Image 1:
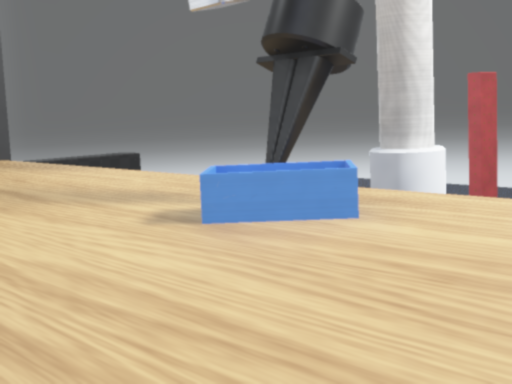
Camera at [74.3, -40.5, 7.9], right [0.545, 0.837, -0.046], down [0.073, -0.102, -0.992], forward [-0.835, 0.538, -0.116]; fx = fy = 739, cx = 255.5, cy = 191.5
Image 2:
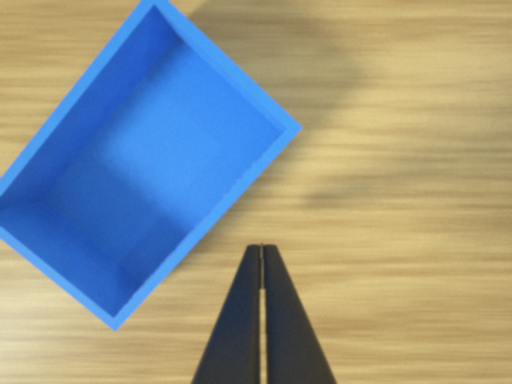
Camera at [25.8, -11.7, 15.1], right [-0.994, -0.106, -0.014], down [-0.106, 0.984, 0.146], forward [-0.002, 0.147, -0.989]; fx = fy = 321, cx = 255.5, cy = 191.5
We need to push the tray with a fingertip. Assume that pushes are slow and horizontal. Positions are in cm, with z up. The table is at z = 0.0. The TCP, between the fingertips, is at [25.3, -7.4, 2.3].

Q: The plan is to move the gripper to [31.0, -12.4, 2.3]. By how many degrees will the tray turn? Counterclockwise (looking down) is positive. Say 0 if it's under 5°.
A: 28
